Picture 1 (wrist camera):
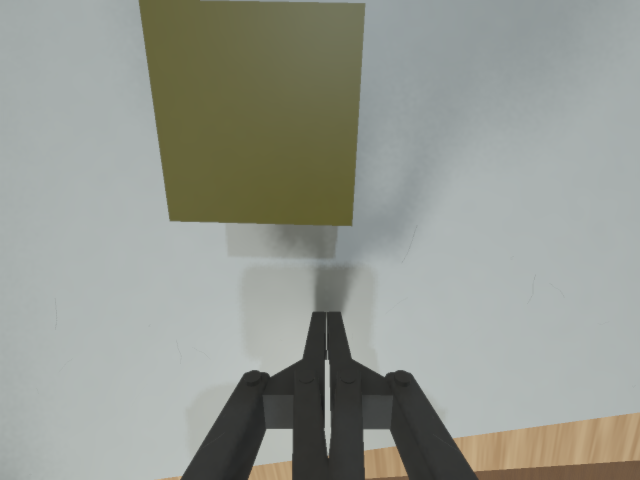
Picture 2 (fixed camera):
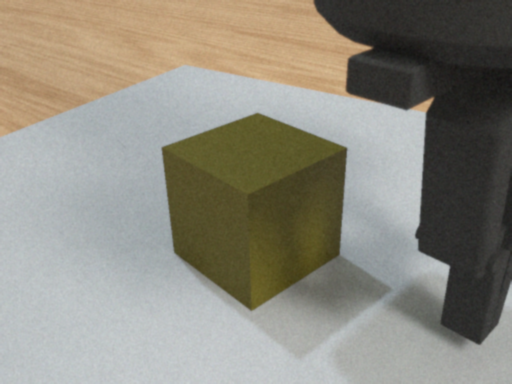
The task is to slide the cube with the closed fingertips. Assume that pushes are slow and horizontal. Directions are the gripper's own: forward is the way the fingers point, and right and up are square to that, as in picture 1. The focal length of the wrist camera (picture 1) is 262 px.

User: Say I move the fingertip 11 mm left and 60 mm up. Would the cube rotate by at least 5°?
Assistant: No

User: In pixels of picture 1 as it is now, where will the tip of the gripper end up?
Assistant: [294, 182]
